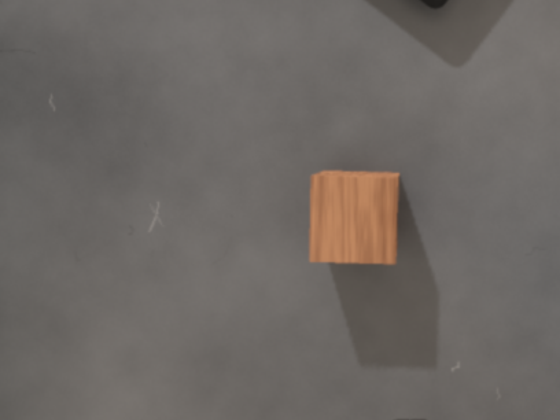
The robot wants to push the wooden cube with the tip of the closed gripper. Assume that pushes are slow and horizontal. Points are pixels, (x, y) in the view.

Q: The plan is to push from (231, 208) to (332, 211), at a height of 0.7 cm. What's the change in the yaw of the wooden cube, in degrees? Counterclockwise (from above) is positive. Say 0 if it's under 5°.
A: 0
